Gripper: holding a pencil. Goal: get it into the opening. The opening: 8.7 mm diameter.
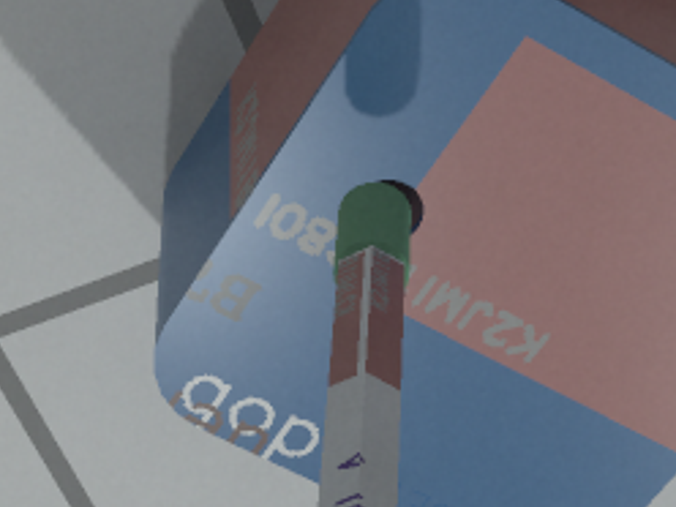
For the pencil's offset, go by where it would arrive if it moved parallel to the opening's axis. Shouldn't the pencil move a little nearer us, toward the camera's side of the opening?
No
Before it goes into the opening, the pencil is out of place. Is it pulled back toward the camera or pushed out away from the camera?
Pulled back
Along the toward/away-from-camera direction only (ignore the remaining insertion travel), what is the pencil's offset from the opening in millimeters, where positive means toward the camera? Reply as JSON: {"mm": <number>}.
{"mm": 8}
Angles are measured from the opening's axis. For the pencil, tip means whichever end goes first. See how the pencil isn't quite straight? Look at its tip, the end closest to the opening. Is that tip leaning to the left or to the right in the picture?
Right
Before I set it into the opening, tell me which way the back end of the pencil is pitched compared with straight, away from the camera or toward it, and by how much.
Toward the camera by 2°
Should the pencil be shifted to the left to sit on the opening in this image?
No
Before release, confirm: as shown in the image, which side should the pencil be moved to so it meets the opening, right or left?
Right
